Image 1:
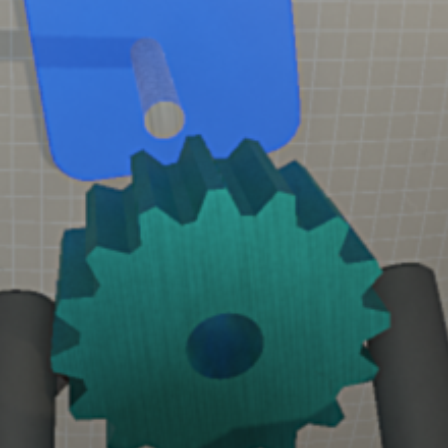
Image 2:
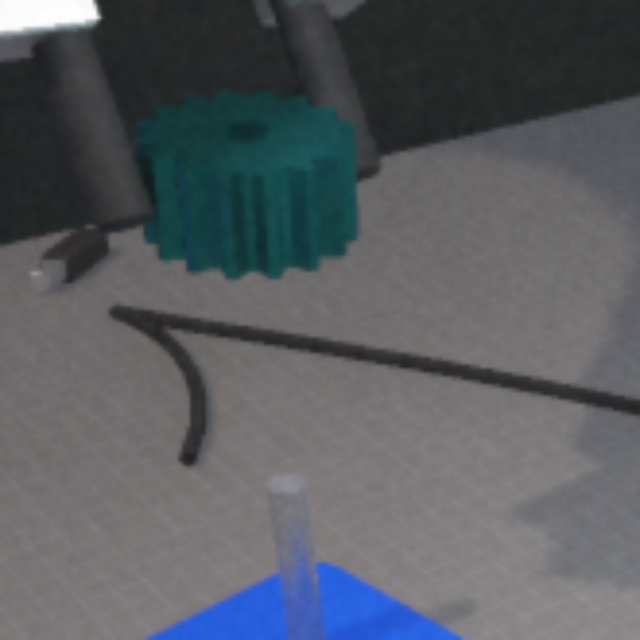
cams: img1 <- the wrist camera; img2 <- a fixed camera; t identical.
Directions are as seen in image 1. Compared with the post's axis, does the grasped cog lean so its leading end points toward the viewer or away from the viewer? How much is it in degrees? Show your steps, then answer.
If it were straight, the grasped cog would be seen about 33° from end-on
It's seen about 27° from end-on
Its tail end leans 33 - 27 = 6° toward the viewer, so its leading end points away from the viewer
So: 6° away
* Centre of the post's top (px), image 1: (164, 120)
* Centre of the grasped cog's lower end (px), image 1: (202, 271)
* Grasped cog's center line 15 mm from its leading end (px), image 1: (216, 317)
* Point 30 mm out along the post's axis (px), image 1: (180, 178)
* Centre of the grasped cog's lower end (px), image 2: (253, 230)
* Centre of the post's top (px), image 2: (285, 483)
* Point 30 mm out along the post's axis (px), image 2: (270, 370)
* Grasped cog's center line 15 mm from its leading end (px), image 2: (248, 167)
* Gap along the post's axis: 63.8 mm
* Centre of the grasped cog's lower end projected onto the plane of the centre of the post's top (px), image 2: (286, 482)
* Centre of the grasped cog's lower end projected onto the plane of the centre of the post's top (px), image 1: (163, 120)
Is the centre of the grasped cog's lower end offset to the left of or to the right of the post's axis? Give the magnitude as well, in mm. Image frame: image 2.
0.3 mm right
